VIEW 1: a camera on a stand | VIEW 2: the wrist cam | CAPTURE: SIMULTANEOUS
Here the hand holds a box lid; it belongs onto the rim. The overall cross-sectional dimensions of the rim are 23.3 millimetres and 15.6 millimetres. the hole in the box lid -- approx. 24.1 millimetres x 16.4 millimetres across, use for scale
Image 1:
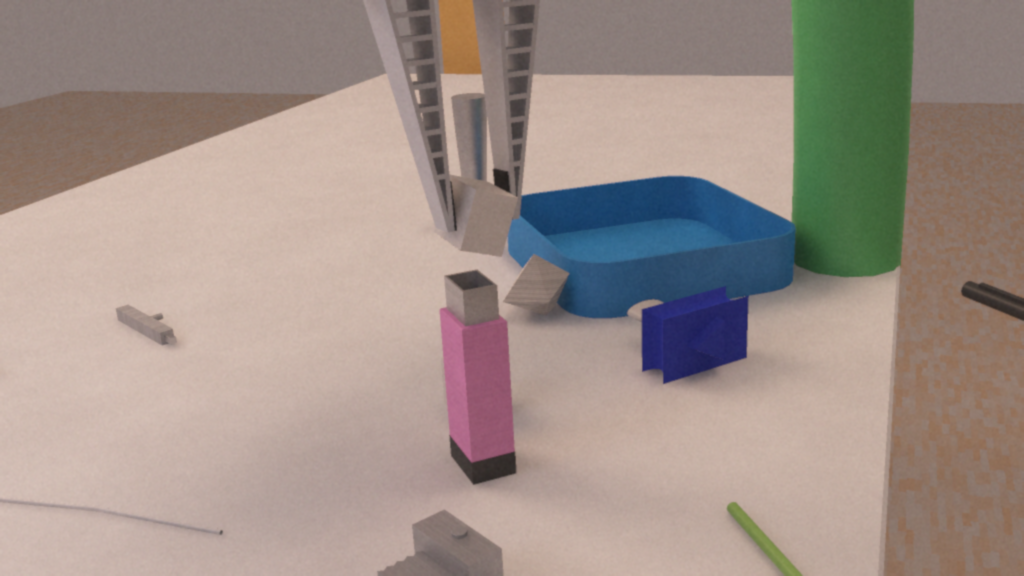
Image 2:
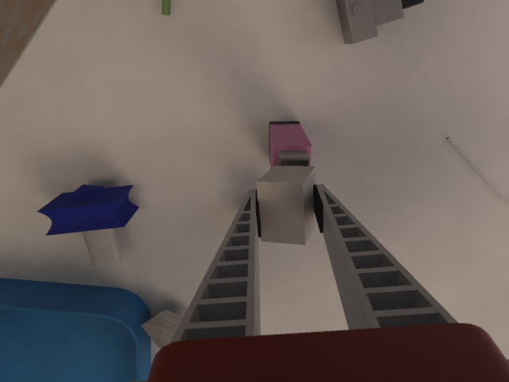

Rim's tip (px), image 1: (470,280)
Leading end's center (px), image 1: (467,244)
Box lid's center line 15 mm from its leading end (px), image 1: (476,210)
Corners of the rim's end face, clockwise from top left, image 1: (443,275), (477,269), (497,285), (462,292)
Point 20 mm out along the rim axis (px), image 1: (467,235)
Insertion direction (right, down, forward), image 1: [0.05, 0.93, 0.35]
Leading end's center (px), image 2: (296,193)
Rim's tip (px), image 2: (294,179)
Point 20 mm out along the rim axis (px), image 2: (298,193)
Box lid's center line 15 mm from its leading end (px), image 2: (287,204)
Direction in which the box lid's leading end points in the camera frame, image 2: [0.34, -0.34, 0.88]
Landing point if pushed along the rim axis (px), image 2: (293,183)
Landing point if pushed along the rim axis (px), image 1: (469,278)
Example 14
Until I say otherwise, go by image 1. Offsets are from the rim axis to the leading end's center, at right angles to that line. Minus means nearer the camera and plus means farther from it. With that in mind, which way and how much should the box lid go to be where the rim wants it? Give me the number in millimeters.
-2.0 mm
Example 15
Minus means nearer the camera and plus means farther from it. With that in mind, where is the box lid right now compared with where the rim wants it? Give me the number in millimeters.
+2.0 mm
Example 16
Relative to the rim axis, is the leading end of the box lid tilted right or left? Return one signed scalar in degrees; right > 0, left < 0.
-18
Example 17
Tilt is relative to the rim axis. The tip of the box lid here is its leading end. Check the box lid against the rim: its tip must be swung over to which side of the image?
Right
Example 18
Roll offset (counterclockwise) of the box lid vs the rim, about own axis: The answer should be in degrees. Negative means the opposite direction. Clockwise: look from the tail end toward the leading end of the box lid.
4
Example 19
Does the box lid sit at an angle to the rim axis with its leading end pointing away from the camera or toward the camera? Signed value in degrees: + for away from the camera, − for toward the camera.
-6
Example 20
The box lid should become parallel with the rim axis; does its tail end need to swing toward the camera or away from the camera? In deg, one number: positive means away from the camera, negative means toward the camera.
-6
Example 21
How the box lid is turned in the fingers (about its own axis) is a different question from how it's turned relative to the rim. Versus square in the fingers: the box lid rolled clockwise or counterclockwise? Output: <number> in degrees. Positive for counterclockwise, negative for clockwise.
0
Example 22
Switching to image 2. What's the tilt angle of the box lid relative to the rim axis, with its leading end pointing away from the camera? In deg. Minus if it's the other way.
6
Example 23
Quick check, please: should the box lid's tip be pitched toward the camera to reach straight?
Yes
